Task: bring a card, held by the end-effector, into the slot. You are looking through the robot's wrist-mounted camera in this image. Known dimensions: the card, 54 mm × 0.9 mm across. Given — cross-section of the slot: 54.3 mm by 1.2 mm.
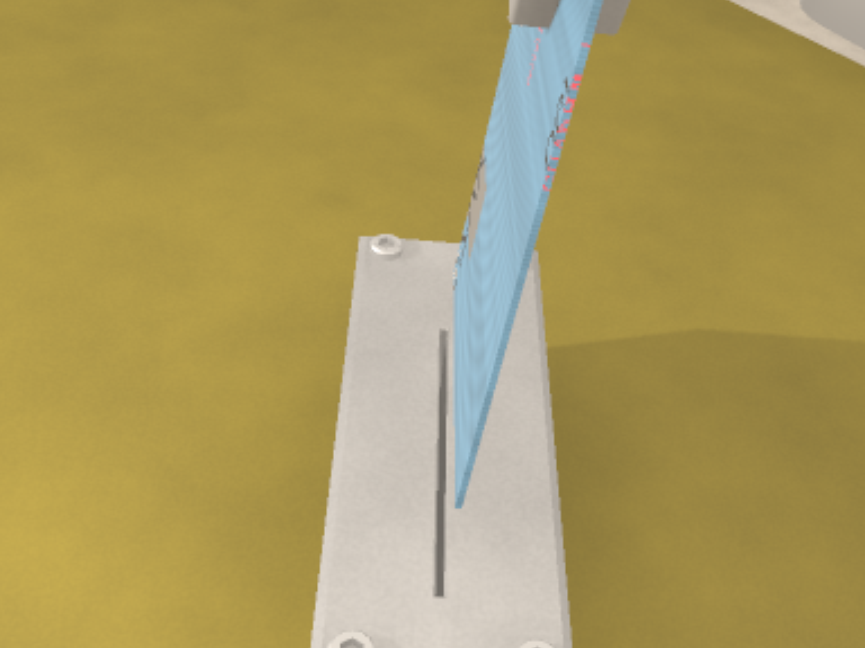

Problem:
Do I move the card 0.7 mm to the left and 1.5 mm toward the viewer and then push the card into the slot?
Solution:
No. Swing the card's upper end 5° to the left and 6° toward the viewer, pivoting on its leading end. Then make that move, and push it straight in.
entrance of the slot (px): (442, 445)
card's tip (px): (456, 375)
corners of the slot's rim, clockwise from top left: (441, 332), (447, 333), (444, 588), (435, 588)
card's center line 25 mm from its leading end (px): (490, 240)
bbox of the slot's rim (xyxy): [435, 332, 447, 588]
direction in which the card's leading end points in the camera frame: [-0.20, 0.83, 0.52]
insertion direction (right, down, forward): [-0.12, 0.79, 0.61]
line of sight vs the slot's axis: 41°
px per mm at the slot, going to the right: 6.3
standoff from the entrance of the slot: 14.4 mm
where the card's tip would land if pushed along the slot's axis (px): (447, 439)
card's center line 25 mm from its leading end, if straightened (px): (475, 249)
